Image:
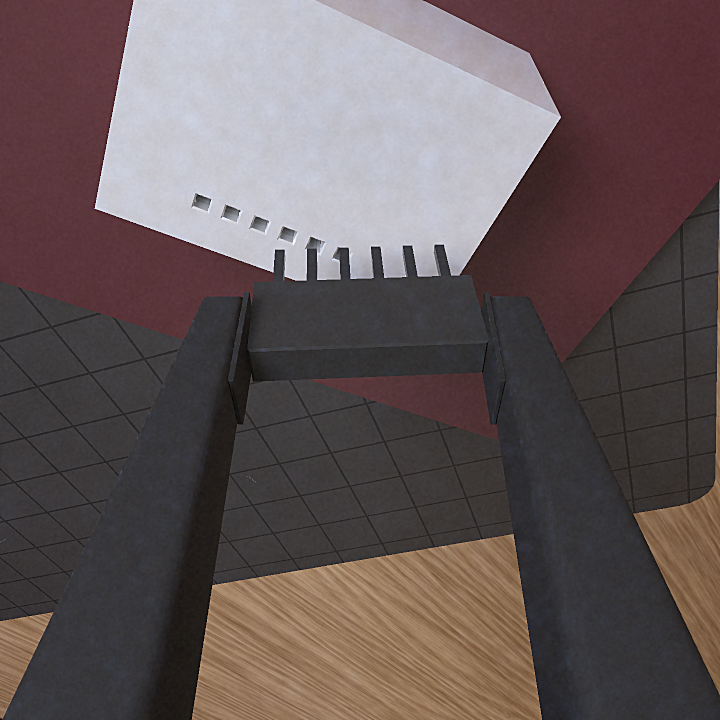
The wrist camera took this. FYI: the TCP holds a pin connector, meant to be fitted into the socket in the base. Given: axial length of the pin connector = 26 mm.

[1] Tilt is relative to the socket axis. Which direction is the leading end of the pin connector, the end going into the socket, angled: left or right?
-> left

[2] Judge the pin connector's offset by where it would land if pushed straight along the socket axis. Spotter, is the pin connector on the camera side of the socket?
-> Yes

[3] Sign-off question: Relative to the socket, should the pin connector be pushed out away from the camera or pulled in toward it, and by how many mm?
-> Out away from the camera, 4.4 mm

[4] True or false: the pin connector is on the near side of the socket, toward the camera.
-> True

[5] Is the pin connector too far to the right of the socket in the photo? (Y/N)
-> Y

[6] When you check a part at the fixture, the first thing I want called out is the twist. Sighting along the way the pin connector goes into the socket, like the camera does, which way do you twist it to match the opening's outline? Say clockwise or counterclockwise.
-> clockwise
